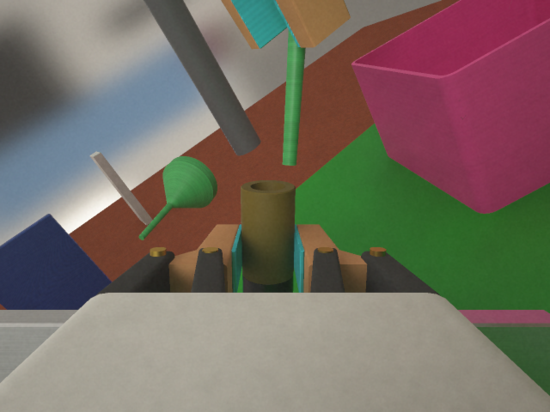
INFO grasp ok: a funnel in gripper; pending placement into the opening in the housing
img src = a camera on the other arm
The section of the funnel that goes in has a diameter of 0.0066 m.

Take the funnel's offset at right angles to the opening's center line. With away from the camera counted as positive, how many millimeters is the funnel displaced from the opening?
6.7 mm
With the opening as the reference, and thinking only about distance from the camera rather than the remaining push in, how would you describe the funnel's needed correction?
Closer to the camera
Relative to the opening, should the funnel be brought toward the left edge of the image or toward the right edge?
It should be brought toward the left edge.
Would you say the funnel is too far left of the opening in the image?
No
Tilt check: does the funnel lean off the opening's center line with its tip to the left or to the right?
left
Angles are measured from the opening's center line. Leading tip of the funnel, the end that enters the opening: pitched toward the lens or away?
Toward the lens
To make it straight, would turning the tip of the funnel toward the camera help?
No
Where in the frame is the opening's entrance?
(268,186)
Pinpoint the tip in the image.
(289,164)
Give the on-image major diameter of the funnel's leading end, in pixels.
14
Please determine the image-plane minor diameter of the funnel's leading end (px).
2
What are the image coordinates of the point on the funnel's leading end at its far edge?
(289,163)
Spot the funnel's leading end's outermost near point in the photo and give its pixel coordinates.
(289,165)
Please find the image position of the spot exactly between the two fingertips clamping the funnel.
(293,35)
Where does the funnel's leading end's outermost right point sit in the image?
(296,165)
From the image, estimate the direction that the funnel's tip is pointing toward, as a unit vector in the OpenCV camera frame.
[-0.05, 0.97, 0.23]
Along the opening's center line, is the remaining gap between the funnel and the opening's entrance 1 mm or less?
no
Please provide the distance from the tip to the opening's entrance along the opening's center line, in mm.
6.8
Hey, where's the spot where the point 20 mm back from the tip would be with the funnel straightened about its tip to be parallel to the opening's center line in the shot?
(290,110)
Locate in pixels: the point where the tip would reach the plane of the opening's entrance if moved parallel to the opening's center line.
(289,182)
